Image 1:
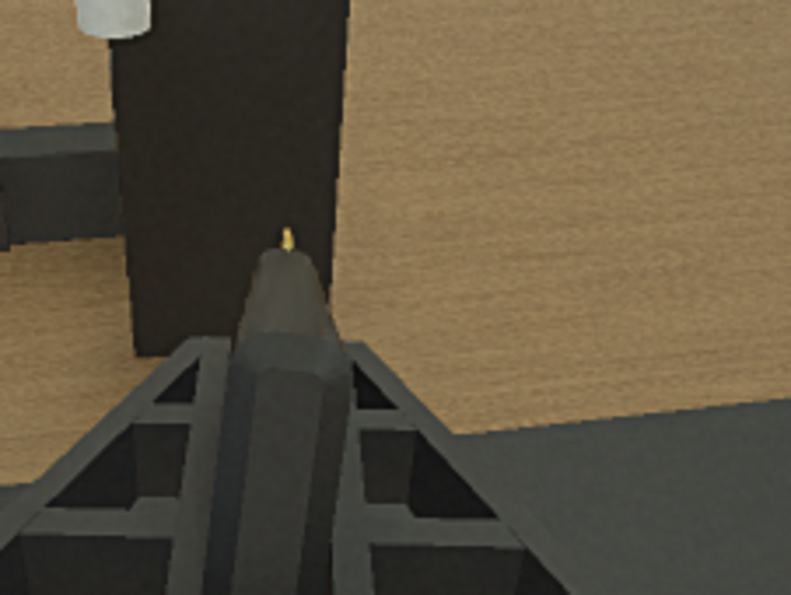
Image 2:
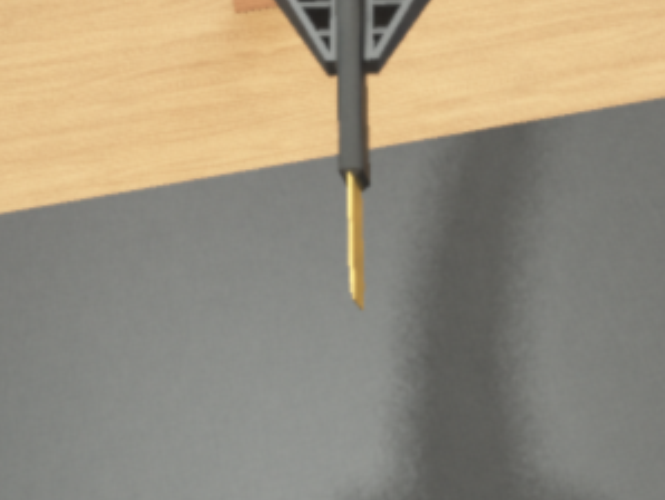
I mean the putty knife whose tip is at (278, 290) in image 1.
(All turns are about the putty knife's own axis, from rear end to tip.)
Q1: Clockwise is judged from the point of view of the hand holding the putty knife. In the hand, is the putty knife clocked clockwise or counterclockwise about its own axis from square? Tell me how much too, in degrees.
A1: 5.6° clockwise

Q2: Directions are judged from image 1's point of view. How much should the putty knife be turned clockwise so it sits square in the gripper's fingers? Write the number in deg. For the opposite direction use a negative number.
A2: -5.6

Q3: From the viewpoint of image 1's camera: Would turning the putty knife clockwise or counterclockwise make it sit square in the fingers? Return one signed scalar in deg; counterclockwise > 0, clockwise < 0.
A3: 5.6

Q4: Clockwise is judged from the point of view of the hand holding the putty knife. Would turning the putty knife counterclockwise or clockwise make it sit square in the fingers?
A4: counterclockwise
